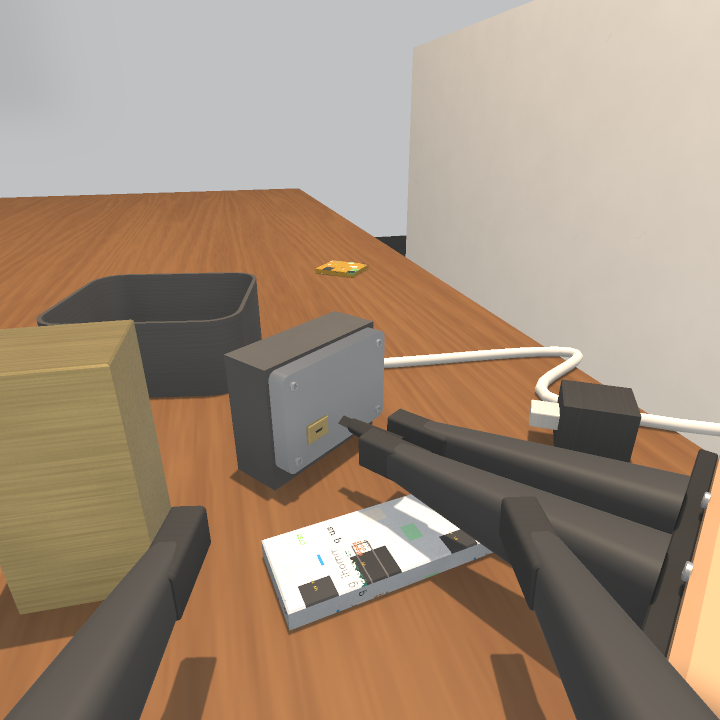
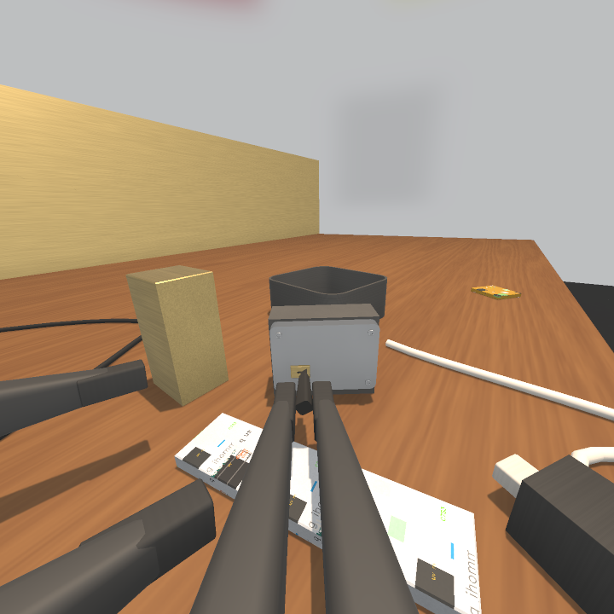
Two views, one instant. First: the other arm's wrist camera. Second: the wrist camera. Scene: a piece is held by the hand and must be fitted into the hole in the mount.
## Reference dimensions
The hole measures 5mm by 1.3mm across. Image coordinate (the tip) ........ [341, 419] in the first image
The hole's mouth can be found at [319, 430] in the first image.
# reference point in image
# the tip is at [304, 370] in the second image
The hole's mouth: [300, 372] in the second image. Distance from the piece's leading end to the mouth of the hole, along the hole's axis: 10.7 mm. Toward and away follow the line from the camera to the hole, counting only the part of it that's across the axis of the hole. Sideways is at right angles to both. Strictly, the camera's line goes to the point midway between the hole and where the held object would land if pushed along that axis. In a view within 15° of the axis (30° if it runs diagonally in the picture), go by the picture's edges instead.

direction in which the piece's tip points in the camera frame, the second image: [-0.01, -0.38, 0.93]
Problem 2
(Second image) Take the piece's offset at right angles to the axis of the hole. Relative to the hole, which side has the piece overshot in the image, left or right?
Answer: Right
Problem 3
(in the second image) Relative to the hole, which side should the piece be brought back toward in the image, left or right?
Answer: Left
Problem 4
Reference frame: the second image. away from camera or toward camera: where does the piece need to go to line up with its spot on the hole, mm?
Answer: away from camera, 8.2 mm
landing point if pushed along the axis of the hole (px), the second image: [304, 361]
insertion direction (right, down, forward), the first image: [-0.78, -0.26, 0.57]
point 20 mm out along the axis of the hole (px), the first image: [354, 446]
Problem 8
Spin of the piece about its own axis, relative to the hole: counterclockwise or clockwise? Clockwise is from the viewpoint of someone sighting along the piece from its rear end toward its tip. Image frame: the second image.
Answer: counterclockwise
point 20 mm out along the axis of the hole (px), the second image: [299, 391]
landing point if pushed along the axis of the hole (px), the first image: [322, 412]
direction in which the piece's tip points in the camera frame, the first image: [-0.78, -0.30, 0.55]
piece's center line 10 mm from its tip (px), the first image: [359, 428]
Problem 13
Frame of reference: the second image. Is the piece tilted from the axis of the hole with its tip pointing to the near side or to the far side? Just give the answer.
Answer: near side
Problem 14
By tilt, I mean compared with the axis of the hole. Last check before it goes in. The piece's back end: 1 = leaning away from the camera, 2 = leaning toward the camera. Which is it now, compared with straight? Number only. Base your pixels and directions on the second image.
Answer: 1
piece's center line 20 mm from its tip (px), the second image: [304, 393]
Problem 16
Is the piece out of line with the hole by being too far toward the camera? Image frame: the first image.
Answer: Yes
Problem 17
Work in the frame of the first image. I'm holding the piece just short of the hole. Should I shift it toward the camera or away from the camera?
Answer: I should shift it away from the camera.
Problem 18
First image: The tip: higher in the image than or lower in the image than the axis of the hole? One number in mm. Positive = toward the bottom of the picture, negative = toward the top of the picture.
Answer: -7.9
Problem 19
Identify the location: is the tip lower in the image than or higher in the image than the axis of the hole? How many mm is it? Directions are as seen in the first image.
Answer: 7.9 mm higher
